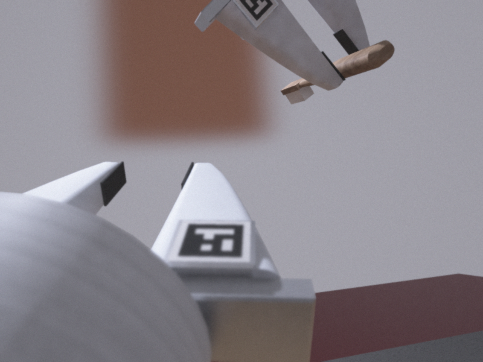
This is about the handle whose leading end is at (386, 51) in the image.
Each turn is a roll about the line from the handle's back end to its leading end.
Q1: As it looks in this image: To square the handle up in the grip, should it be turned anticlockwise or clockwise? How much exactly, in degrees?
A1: anticlockwise, 10 deg

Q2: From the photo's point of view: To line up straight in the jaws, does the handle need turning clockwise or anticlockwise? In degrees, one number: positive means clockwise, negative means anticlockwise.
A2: -10
